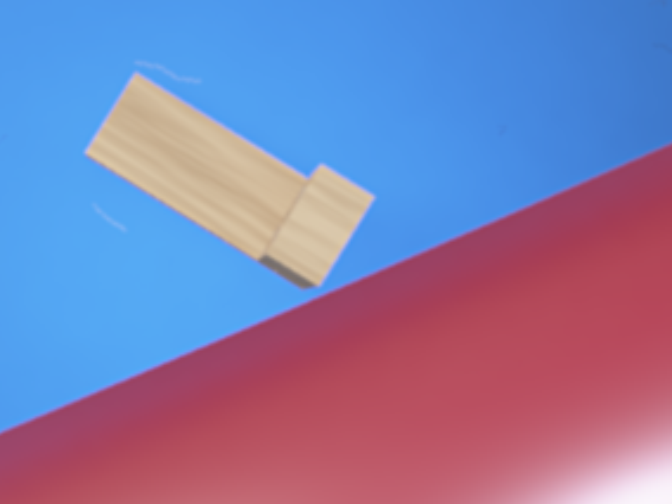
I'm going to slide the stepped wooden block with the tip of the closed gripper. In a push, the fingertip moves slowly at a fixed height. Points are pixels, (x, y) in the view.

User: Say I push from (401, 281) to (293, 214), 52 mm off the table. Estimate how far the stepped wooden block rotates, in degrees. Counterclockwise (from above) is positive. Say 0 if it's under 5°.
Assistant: 0
